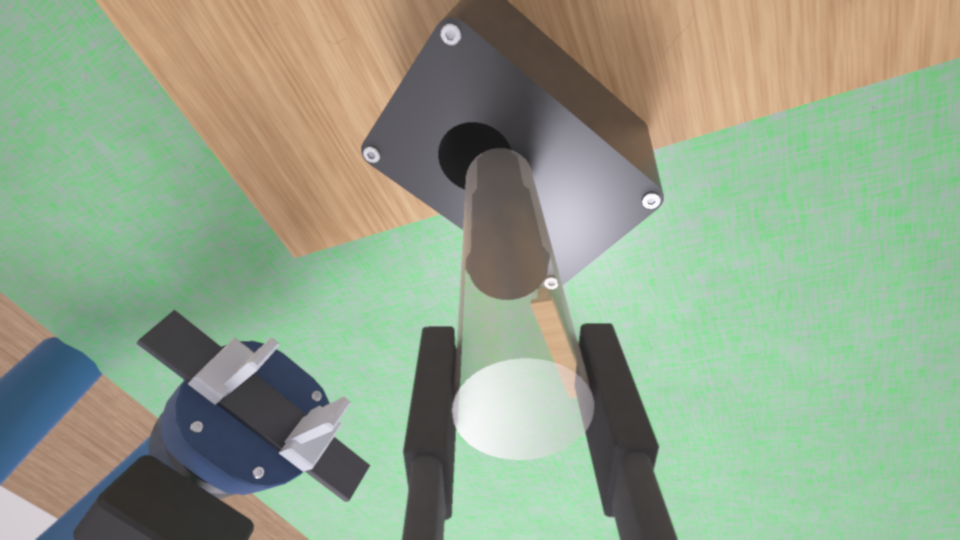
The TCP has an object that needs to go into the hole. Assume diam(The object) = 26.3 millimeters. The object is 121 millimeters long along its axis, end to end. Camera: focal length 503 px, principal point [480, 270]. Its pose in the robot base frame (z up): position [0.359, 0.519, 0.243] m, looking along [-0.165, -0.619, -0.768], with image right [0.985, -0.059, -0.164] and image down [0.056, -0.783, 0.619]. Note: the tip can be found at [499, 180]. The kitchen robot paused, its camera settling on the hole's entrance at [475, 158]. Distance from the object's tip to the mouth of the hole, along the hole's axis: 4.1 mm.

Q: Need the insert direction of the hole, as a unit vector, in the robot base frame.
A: [0.00, 0.00, -1.00]
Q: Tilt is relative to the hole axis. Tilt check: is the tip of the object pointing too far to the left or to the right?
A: left
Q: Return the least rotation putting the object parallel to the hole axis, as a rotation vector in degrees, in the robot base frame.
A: [8, -10, 0]
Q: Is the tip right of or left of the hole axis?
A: Right
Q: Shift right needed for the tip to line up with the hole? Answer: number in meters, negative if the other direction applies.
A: -0.0117
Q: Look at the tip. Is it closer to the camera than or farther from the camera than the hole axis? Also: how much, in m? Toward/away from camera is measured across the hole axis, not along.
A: 0.0033 m farther
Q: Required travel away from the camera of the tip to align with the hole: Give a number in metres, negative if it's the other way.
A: -0.0033
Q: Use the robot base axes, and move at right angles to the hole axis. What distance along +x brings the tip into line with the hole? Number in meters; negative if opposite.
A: -0.0099
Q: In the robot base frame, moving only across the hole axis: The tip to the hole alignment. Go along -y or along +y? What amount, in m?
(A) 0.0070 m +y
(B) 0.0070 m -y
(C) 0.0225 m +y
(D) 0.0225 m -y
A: A
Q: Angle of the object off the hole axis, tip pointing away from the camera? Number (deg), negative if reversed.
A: 10.6
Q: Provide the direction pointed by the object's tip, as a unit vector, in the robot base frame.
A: [-0.17, -0.13, -0.98]
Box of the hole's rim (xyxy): [437, 121, 513, 192]
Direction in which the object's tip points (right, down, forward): [0.00, -0.51, 0.86]
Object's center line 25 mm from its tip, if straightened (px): [489, 214]
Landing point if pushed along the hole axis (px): [500, 175]
